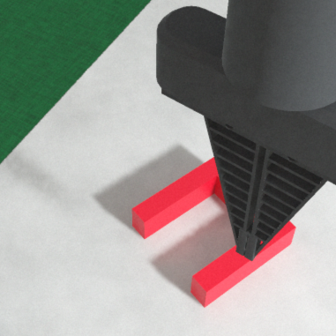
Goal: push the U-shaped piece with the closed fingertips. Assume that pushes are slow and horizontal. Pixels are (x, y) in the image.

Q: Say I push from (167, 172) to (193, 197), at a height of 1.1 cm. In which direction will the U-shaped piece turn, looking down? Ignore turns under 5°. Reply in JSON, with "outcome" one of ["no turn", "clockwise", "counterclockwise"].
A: {"outcome": "no turn"}
